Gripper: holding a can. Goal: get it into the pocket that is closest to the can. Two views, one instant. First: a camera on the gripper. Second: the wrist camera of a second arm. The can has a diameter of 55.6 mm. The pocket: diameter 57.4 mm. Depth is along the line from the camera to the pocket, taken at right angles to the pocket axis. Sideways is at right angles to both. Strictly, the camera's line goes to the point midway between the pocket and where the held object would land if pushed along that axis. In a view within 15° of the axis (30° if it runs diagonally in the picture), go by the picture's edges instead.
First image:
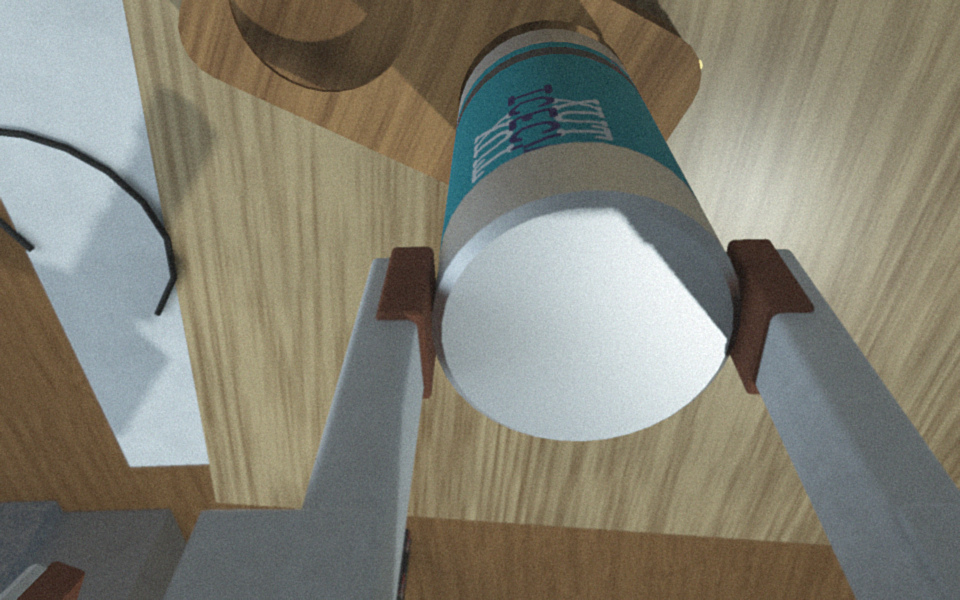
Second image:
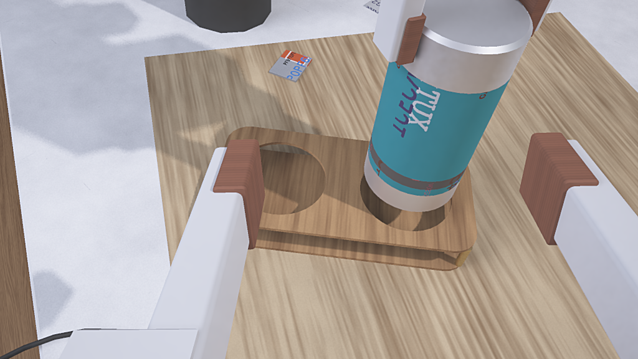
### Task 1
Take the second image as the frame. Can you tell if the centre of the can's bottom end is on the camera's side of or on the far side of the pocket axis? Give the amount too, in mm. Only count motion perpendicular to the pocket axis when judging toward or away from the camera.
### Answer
far side, 1 mm
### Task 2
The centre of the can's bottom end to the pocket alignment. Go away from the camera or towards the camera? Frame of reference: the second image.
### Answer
towards
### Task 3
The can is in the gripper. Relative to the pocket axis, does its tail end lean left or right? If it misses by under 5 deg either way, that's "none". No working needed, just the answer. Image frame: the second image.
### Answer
none
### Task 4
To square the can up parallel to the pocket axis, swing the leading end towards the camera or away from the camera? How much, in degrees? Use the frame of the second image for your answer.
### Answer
0 deg
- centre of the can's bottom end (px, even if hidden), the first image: (547,119)
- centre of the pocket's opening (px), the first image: (544,110)
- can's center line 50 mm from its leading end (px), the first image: (558,186)
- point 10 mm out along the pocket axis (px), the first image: (546,120)
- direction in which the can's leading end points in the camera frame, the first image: [0.02, -0.55, 0.83]
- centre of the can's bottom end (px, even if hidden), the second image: (409,175)
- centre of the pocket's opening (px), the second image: (405,192)
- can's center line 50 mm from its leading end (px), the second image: (430,116)
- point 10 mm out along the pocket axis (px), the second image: (409,182)
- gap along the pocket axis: 14 mm
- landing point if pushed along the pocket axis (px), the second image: (404,189)
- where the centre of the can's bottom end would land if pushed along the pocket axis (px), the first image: (544,105)
